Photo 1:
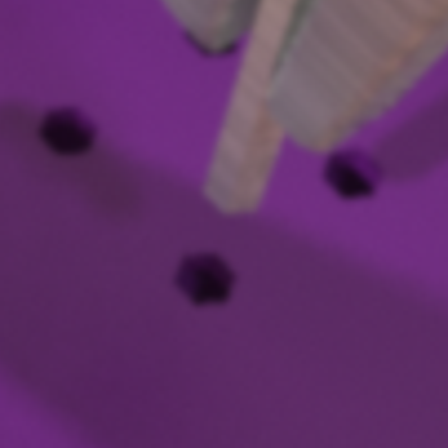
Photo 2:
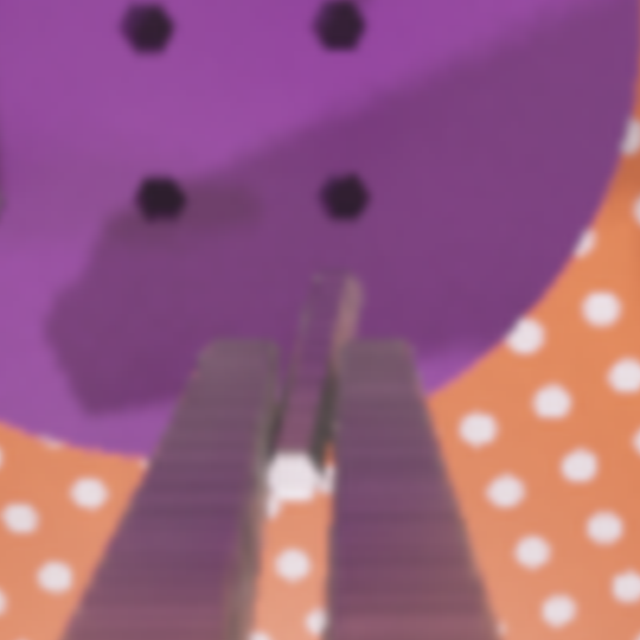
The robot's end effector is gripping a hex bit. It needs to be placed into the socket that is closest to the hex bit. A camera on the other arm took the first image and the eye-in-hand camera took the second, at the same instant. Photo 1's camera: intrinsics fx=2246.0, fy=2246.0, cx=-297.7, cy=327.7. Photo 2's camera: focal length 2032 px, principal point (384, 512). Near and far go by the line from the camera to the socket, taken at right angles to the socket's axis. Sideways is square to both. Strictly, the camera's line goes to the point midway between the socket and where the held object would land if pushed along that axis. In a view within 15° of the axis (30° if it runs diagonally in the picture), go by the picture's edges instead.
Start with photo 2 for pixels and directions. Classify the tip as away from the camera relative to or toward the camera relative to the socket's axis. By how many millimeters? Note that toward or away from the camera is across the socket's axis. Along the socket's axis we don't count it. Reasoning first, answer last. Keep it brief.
Photo 2: tip at (336, 288), socket at (343, 197)
Photo 1: tip at (233, 190), socket at (205, 278)
Let g be the gap along the axis, d the offset away from photo 2's camera, and s the offset to the right in photo 2
s ≈ -0.1 mm
In photo 2 it looks 8.7 mm out along the axis: 0.39 g + 0.92 d = 8.7
In photo 1 it looks 7.6 mm out along the axis: 0.49 g - 0.75 d - 0.45 s = 7.6
Solving: g = 18.1 mm, d = 1.8 mm
Answer: Away, 1.8 mm
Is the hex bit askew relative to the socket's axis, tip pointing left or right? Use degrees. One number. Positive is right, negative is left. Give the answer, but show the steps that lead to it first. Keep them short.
Tip at (336, 288)
30 mm back along its center line: (300, 441)
If it were straight, that would be at (326, 441)
The difference has a component of 25.8 px left
At about 11.91 px/mm, that's 25.8 / 11.91 = 2.2 mm
Its back end leans asin(2.2 / 30) = 4° that way, so its tip points right
Answer: 4
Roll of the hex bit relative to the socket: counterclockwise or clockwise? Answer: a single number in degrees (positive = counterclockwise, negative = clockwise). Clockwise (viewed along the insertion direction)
0
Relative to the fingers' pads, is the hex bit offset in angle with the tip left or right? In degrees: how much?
Right, 4°
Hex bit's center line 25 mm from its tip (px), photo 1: (293, 9)
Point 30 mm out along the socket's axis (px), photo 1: (285, 109)
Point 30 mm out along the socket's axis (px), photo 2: (335, 326)
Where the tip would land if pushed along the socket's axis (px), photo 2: (341, 212)
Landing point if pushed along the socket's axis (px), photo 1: (188, 286)
